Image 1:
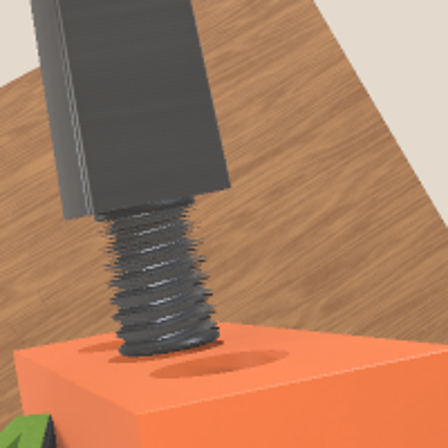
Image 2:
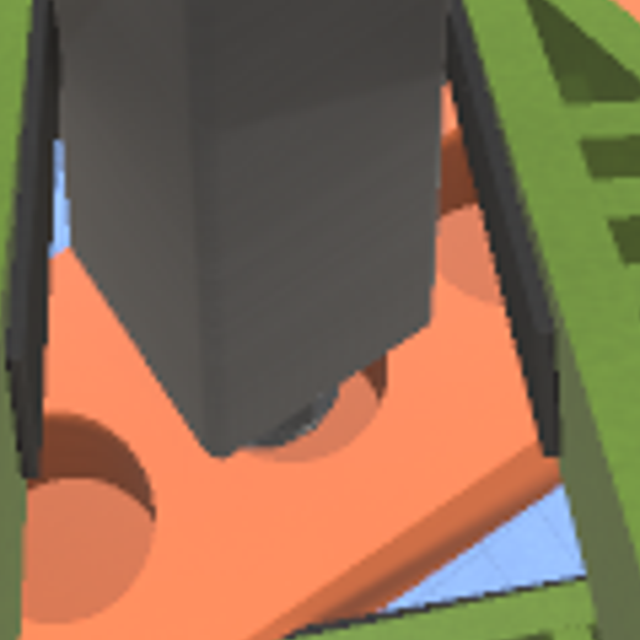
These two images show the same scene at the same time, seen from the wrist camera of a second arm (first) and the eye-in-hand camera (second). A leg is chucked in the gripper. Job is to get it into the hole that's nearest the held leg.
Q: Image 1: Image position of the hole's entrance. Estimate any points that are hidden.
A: [165, 351]
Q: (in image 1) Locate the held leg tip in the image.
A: [169, 346]
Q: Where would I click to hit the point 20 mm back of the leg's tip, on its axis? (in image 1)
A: [145, 214]
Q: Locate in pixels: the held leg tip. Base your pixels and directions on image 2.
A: [250, 360]
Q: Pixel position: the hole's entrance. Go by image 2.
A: [285, 359]
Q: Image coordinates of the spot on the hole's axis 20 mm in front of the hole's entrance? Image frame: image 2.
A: [278, 281]
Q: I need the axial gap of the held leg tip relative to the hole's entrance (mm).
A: 0
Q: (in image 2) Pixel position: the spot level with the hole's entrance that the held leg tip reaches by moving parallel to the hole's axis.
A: [250, 362]
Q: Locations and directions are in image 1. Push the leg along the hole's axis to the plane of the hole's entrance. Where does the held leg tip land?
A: [170, 348]
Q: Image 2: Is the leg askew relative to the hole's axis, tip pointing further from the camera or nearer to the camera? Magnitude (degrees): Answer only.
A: 0°
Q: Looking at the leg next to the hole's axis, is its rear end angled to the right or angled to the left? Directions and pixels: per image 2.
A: Right
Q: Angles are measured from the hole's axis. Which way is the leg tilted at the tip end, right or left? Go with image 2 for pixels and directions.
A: Left
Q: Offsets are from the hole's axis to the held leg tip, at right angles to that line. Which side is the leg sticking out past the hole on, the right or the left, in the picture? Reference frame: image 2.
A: left
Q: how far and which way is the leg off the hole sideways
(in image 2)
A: 3 mm left
